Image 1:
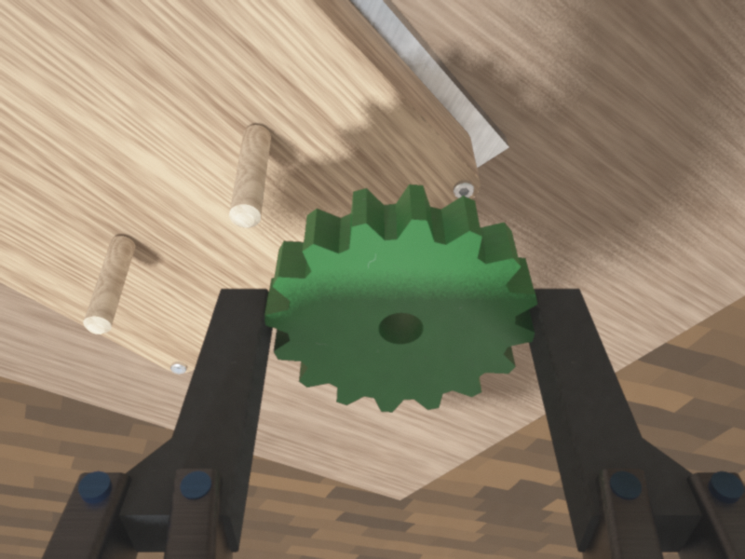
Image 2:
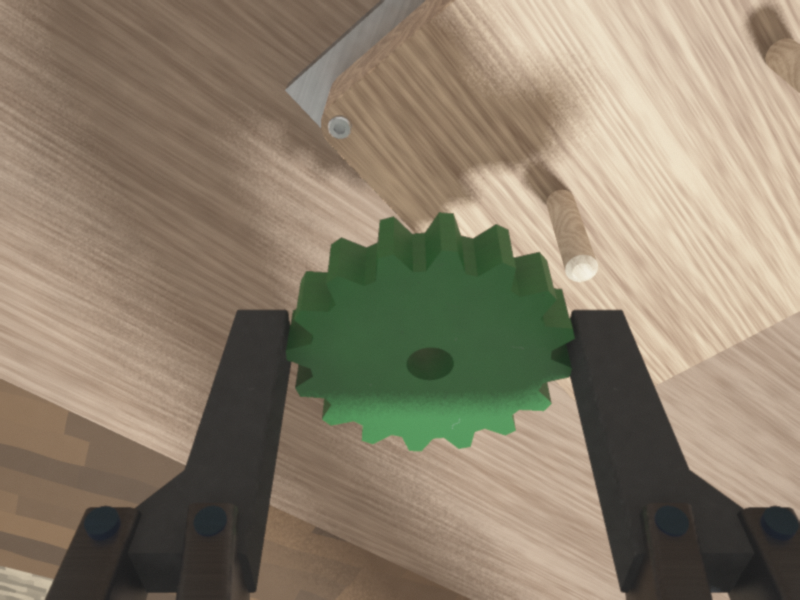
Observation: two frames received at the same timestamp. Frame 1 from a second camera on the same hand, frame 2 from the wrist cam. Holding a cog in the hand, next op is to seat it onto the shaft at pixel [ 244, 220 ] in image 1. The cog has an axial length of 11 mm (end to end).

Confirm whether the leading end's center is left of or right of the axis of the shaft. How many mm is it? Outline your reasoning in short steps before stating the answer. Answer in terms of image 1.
Leading end at [399, 291], shaft at [244, 220]
Gap along the axis ≈ 21.7 mm
Pushed straight on, it lands at [394, 221]
Its miss has a component of 149.7 px right
Scale that way ≈ 4.34 px/mm
Offset = 149.7 / 4.34 = 34.5 mm
Answer: 34.5 mm right

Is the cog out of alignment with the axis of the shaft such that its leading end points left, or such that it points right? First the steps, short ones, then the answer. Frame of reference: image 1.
Leading end at [399, 291]
10 mm back along its center line: [400, 325]
If it were straight, that would be at [401, 328]
The difference has a component of 1.7 px left
At about 4.96 px/mm, that's 1.7 / 4.96 = 0.3 mm
Its tail end leans asin(0.3 / 10) = 2° that way, so its leading end points right
Answer: Right

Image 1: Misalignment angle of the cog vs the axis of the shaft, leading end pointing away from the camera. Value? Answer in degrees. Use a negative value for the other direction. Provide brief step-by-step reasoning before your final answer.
If it were straight, the cog would be seen about 48° from end-on
It's seen about 43° from end-on
Its tail end leans 48 - 43 = 5° closer to the camera, so its leading end points farther from the camera
Answer: 5

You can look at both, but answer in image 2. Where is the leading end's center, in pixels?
[428, 324]

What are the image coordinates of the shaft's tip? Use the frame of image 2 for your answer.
[582, 271]

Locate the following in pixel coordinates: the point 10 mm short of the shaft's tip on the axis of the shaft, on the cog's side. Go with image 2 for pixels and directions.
[590, 297]

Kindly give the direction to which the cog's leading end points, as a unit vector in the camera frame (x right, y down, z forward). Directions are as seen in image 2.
[0.00, -0.66, 0.75]

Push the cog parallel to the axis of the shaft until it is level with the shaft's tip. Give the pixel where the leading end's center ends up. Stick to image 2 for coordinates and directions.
[428, 264]

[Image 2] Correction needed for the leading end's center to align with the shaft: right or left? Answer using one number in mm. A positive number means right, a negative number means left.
33.4

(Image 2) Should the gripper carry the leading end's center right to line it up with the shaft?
Yes
